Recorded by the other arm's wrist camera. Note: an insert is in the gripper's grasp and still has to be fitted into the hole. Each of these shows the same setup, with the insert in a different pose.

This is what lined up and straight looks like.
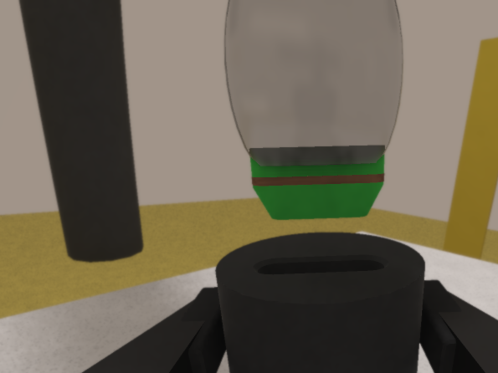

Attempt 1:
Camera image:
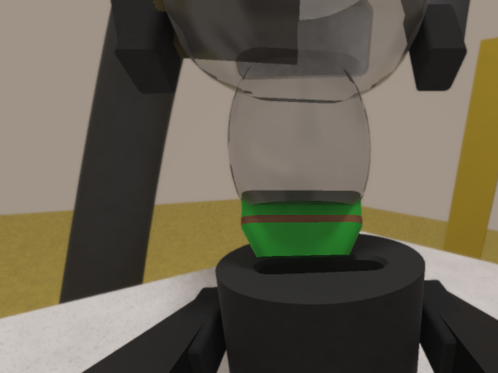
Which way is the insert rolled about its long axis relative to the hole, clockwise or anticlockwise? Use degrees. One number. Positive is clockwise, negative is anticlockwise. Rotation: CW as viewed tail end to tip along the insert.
-5
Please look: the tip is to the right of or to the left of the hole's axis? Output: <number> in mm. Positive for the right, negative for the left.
-3.5
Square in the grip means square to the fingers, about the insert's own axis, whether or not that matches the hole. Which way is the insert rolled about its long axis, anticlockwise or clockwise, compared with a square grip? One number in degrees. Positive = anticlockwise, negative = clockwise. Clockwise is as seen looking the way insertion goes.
5
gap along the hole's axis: 1.6 mm

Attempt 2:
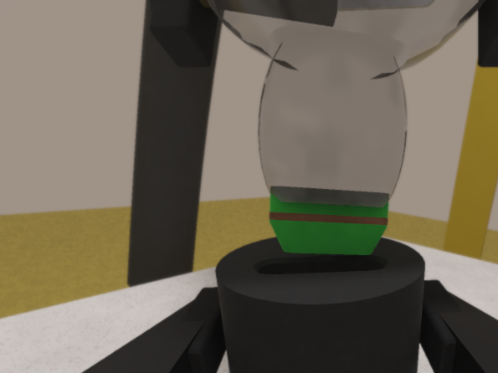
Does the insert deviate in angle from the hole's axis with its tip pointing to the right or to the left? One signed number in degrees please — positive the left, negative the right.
4
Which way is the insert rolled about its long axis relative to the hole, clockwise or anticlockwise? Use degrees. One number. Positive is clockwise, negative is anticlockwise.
-7
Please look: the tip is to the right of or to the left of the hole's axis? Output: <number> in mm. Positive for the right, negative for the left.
1.5
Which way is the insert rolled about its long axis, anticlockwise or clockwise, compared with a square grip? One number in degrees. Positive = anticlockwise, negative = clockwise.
16
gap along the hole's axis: 1.6 mm

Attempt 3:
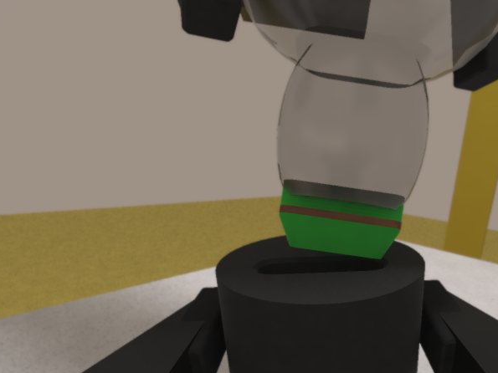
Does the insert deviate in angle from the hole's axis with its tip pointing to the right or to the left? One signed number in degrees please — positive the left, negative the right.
9
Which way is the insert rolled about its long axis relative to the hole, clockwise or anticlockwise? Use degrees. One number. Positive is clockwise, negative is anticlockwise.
3
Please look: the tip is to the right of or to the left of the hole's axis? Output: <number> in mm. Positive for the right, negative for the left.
2.9
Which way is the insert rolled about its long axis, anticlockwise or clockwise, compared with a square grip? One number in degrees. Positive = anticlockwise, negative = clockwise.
-25
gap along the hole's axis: 2.3 mm

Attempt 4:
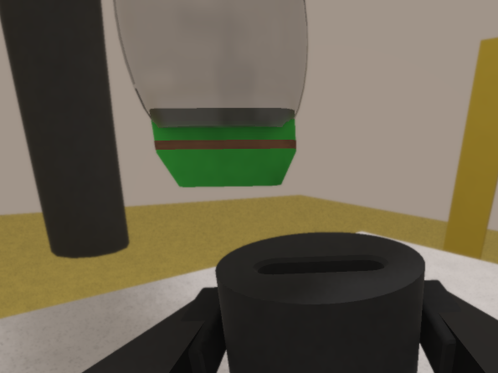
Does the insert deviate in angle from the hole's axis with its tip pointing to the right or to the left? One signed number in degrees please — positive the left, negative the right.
1
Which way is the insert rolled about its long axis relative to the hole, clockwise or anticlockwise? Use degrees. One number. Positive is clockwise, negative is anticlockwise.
0
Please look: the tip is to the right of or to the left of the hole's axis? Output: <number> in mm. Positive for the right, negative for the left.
-16.3
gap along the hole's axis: 16.4 mm

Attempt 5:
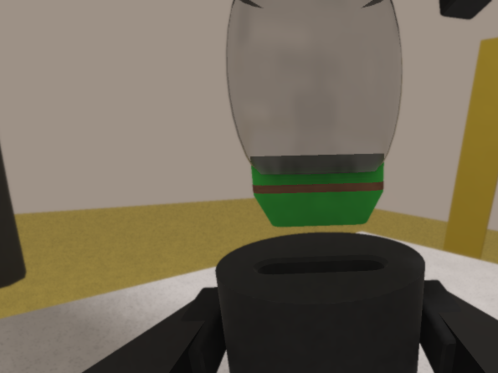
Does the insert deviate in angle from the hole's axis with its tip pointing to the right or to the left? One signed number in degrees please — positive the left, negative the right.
0
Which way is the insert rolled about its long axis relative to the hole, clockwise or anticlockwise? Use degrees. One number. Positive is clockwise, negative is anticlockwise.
0
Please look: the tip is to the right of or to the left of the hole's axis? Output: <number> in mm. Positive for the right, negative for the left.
0.0
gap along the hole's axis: 8.5 mm
